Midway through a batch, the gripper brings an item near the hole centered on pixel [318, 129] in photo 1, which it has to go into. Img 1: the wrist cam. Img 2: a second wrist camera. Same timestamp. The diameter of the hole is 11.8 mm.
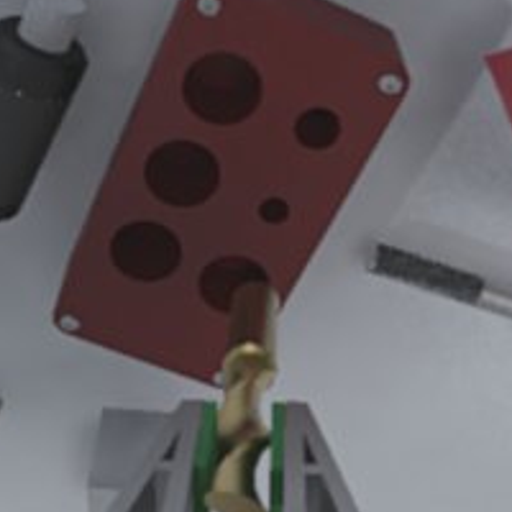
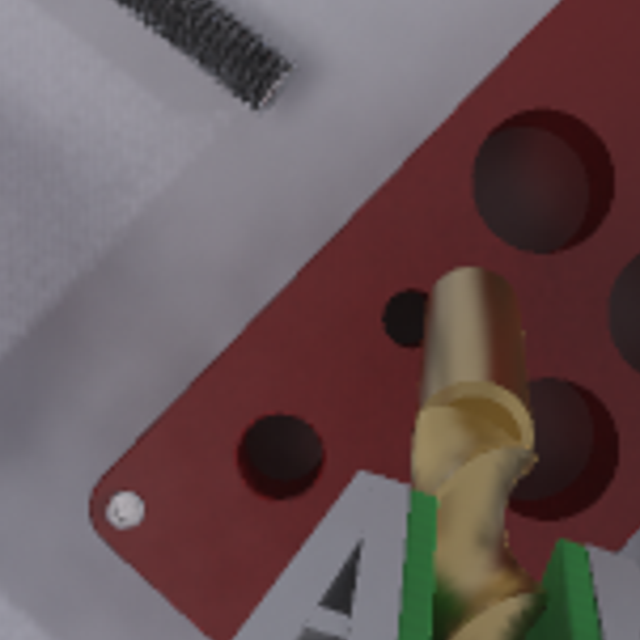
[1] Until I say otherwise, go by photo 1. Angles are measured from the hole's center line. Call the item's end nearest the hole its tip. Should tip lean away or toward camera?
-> toward
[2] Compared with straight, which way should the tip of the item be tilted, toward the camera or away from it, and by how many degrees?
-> Toward the camera, 16.1°
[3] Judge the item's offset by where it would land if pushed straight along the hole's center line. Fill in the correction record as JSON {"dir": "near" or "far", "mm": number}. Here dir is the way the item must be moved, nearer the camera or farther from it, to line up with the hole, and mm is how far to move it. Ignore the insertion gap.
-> {"dir": "near", "mm": 26.2}
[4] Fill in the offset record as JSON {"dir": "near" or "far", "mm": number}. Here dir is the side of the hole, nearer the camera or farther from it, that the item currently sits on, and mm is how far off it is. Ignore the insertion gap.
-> {"dir": "far", "mm": 26.2}
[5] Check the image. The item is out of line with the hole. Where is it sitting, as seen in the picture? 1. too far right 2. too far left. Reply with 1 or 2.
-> 2
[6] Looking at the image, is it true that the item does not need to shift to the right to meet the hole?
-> No
